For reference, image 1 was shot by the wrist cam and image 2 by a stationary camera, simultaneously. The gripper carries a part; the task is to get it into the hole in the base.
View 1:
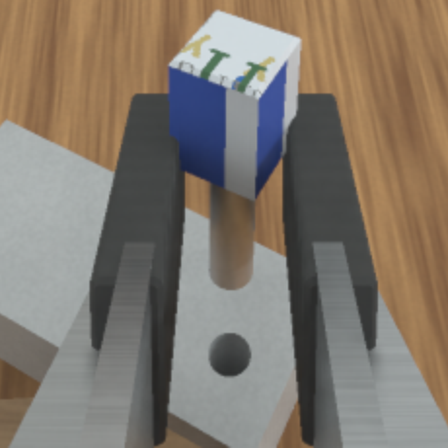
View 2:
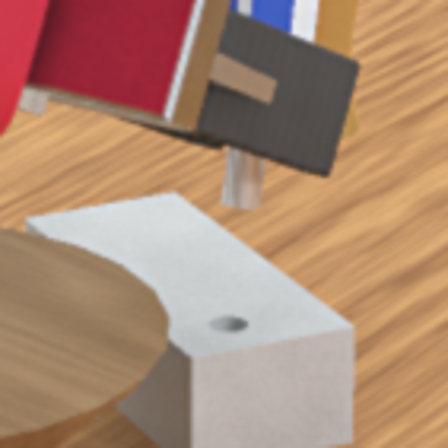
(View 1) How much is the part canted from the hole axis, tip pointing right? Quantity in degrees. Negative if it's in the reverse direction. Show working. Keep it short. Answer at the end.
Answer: Tip at (231, 270)
30 mm back along its center line: (235, 86)
If it were straight, that would be at (232, 127)
The difference has a component of 2.1 px right
At about 9.49 px/mm, that's 2.1 / 9.49 = 0.2 mm
Its back end leans asin(0.2 / 30) = 0° that way
Answer: 0

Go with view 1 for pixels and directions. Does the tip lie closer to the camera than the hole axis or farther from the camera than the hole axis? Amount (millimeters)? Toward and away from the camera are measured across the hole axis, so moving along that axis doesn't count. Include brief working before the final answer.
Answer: View 1: tip at (231, 270), hole at (229, 354)
View 2: tip at (240, 204), hole at (228, 324)
Let g be the gap along the axis, d the offset away from view 1's camera, and s the offset to the right in view 1
s ≈ 0.1 mm
In view 1 it looks 9.2 mm out along the axis: 0.39 g + 0.92 d = 9.2
In view 2 it looks 16.8 mm out along the axis: 0.92 g + 0.32 d - 0.23 s = 16.8
Solving: g = 17.4 mm, d = 2.6 mm
Answer: farther, 2.6 mm

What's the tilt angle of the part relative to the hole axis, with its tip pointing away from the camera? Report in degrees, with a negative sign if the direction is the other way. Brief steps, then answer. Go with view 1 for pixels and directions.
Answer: Tip at (231, 270)
30 mm back along its center line: (235, 86)
If it were straight, that would be at (232, 127)
The difference has a component of 44.5 px farther from the camera
At about 7.94 px/mm, that's 44.5 / 7.94 = 5.6 mm
Its back end leans asin(5.6 / 30) = 11° that way, so its tip points closer to the camera
Answer: -11
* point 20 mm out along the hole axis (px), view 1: (230, 281)
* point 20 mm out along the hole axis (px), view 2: (229, 192)
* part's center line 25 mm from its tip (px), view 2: (262, 29)
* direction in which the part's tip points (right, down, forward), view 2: [-0.11, 0.98, 0.17]
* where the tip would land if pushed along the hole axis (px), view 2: (239, 318)
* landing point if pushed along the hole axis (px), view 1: (230, 334)
